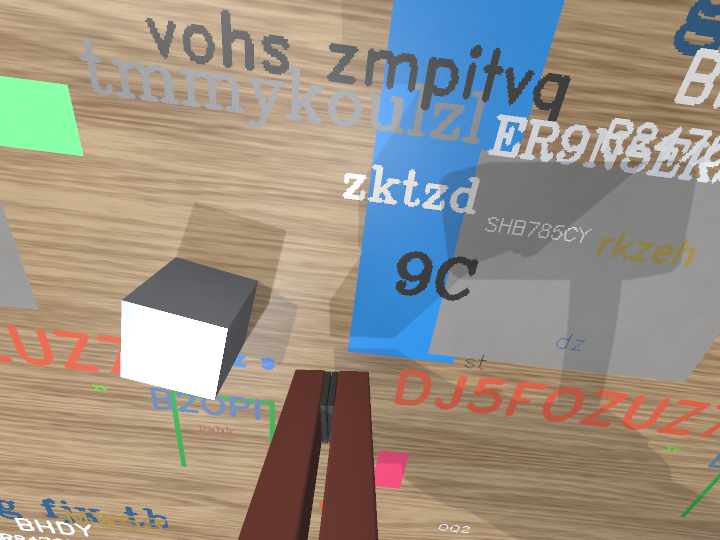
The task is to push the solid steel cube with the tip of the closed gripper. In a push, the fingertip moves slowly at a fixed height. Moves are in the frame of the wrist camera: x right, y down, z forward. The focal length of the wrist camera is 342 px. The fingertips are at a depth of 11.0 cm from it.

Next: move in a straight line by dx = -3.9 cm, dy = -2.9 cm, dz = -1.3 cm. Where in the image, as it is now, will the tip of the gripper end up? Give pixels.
(190, 301)

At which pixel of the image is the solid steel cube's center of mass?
(194, 325)

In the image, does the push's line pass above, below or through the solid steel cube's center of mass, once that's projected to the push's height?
Above it

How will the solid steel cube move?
It slides, and turns counterclockwise by about 35° (seen from above).

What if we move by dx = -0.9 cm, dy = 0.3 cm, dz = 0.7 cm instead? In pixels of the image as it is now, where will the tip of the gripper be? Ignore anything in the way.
(309, 390)
